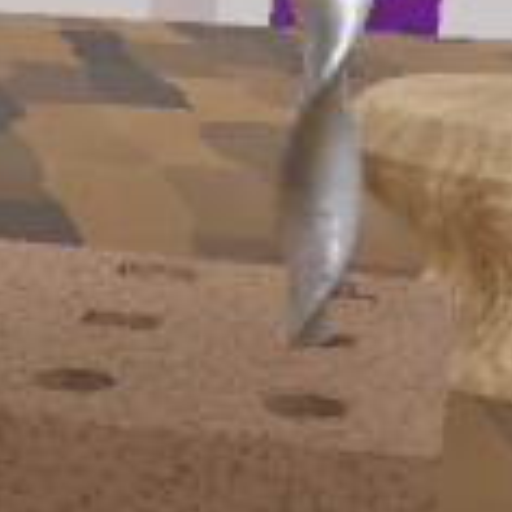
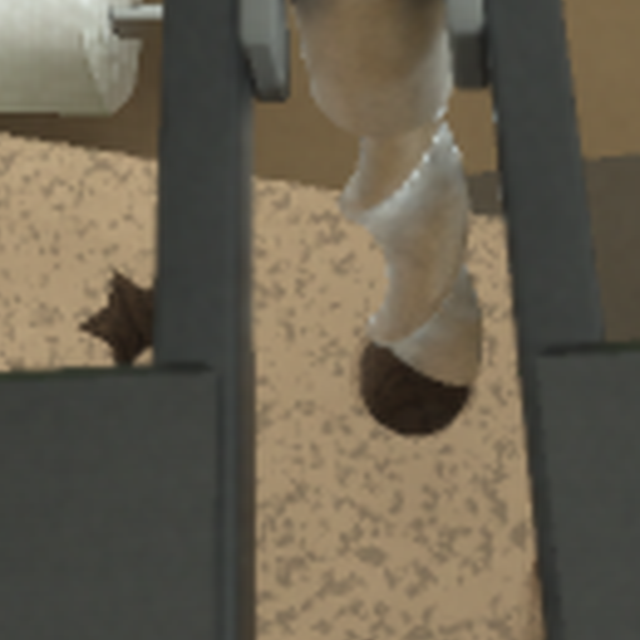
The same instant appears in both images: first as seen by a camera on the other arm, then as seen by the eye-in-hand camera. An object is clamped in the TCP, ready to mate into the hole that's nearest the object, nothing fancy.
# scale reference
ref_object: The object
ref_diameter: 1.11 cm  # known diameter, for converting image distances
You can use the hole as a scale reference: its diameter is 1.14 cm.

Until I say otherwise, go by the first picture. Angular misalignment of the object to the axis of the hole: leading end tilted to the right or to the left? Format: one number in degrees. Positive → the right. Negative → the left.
0
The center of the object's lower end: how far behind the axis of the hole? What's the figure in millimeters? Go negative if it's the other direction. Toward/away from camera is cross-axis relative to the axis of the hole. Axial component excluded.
-2.0
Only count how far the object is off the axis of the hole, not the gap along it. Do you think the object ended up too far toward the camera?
Yes
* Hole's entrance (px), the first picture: (305, 402)
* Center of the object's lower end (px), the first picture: (307, 338)
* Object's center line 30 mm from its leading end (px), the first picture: (323, 92)
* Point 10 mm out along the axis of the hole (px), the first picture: (310, 326)
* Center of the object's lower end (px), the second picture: (428, 346)
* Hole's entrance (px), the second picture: (413, 374)
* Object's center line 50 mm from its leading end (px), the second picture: (387, 108)
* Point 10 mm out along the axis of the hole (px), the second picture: (406, 336)
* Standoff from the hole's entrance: 8.9 mm
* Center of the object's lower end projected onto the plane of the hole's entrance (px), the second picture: (433, 379)
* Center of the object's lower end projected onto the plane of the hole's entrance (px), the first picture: (302, 407)
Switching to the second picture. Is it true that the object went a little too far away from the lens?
No
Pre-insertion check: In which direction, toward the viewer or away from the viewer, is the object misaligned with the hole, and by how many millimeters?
Toward the viewer, 0.9 mm
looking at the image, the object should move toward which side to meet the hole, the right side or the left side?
the left side
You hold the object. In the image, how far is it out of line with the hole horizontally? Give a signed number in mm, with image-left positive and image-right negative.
-1.8 mm
